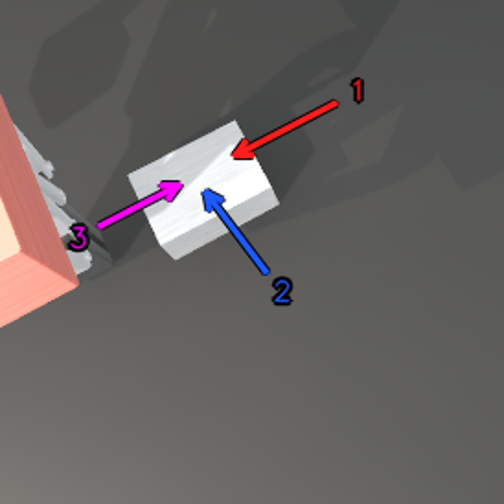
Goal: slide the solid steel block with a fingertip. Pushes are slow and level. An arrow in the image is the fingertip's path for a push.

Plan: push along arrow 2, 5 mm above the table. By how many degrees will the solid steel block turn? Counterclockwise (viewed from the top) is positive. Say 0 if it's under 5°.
0
